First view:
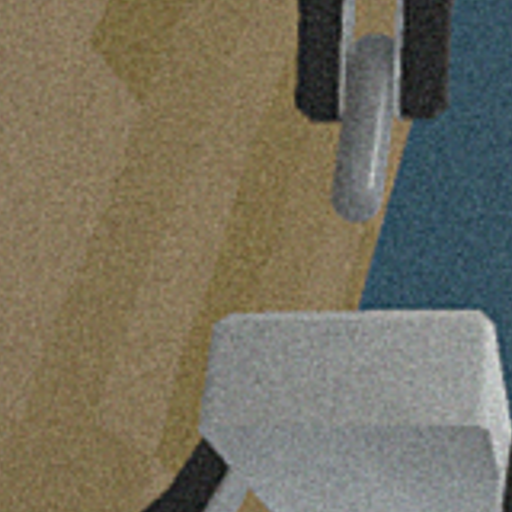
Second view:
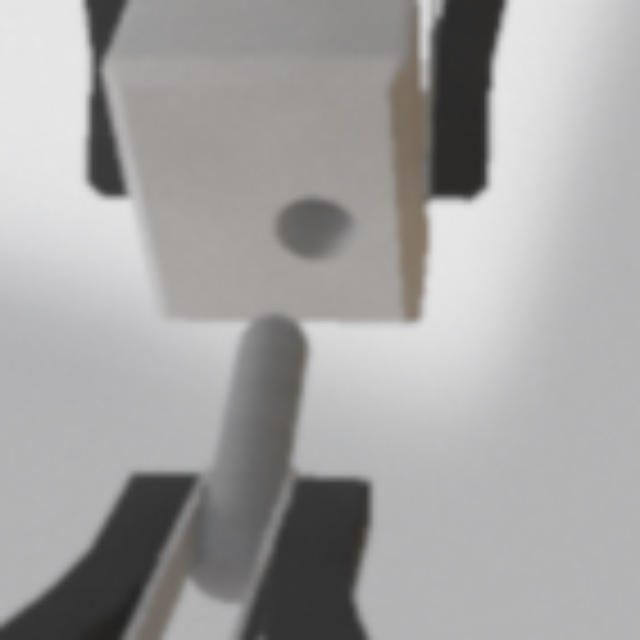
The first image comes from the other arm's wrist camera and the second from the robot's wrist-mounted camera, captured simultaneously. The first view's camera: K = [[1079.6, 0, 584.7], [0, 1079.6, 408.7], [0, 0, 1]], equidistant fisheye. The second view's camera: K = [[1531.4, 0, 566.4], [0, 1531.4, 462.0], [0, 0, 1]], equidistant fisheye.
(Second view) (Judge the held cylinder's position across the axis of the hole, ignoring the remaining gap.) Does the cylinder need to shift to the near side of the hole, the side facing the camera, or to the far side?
far
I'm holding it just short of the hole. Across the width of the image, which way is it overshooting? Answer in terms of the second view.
To the left.
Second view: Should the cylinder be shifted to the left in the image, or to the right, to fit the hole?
It should be shifted to the right.
